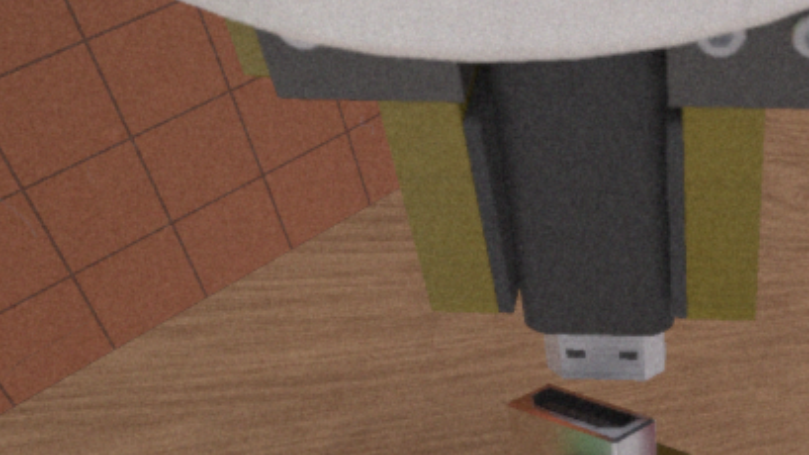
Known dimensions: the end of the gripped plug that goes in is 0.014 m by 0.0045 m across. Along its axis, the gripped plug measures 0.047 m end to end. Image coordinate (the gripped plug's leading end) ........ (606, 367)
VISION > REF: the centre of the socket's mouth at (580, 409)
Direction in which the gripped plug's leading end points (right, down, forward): [0.02, 0.76, 0.65]
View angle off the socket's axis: 65°
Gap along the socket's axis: 3 mm
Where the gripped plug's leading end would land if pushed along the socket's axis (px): (606, 394)
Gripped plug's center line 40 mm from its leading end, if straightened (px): (598, 26)

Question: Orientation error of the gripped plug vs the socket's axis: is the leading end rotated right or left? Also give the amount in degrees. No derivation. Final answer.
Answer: Right, 3°

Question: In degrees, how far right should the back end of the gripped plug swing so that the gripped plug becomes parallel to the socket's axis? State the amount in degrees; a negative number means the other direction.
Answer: 3

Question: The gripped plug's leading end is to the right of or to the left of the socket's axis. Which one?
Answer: Right

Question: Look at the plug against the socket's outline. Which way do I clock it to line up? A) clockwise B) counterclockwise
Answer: A

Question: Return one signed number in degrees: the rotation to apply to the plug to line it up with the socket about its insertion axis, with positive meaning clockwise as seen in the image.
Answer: 34

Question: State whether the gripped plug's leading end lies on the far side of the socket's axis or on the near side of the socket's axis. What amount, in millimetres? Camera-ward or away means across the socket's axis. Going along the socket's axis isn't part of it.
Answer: Far side, 4 mm

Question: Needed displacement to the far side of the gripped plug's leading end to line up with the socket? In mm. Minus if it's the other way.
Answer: -4

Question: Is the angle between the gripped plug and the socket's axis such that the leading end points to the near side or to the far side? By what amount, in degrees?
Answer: Far side, 20°

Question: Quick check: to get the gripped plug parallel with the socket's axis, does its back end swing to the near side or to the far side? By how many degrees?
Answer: Far side, 20°
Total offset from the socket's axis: 5 mm
